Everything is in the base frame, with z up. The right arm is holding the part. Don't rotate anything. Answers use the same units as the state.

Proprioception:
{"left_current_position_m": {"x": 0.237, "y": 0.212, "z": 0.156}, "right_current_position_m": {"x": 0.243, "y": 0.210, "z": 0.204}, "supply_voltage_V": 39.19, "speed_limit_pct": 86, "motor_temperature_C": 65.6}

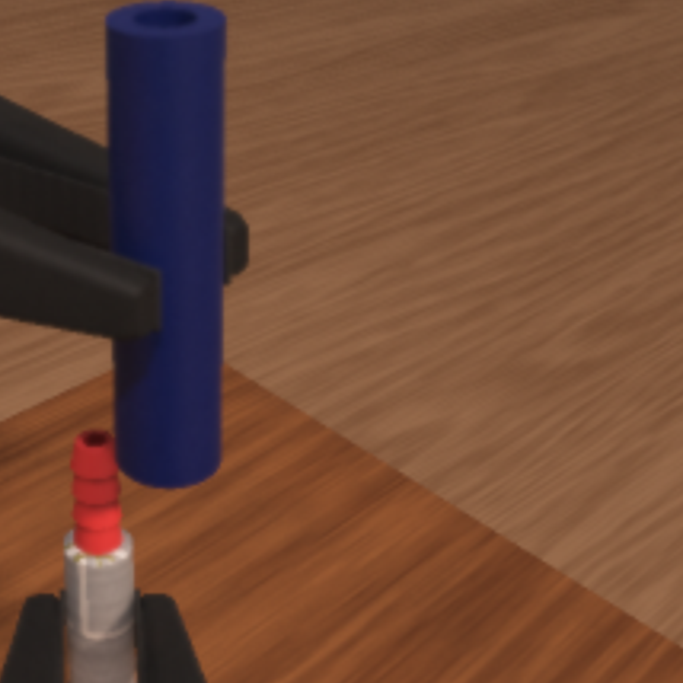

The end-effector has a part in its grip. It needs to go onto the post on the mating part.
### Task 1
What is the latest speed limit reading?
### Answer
86%
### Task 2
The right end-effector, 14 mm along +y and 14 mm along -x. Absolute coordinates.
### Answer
{"x": 0.229, "y": 0.224, "z": 0.204}
